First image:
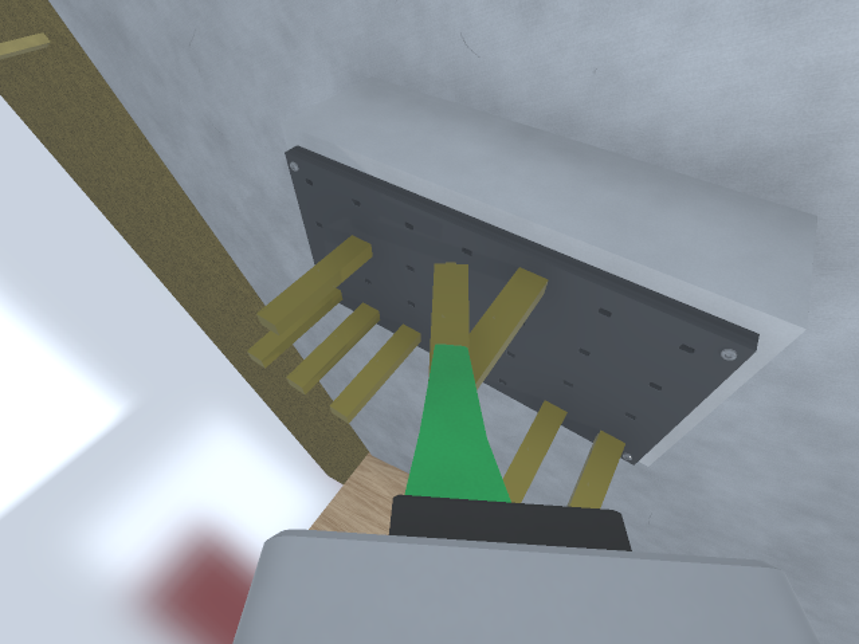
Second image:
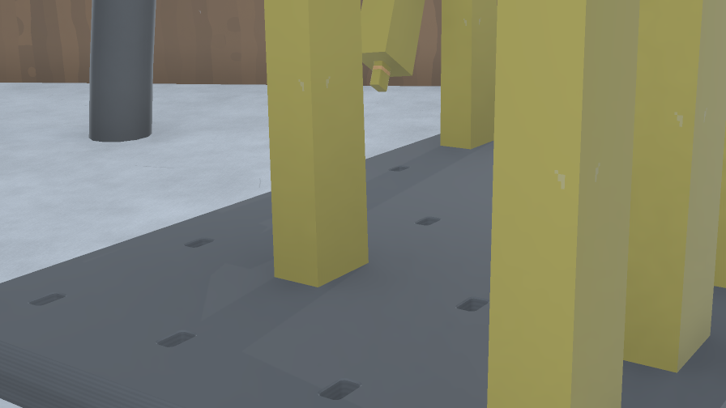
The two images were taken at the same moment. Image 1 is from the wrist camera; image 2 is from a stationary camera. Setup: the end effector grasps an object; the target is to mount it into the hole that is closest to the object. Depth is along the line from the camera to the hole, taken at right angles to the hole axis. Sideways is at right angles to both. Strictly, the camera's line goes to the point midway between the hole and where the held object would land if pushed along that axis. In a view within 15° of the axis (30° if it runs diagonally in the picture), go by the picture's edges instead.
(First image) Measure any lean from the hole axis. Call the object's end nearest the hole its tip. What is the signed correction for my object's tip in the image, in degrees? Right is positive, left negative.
23°
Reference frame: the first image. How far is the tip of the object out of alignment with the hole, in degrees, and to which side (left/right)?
23 degrees, left
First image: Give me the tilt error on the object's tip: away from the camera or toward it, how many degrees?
Away from the camera, 22°
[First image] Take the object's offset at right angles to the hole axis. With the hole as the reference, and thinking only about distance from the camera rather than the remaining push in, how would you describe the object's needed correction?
Further from the camera
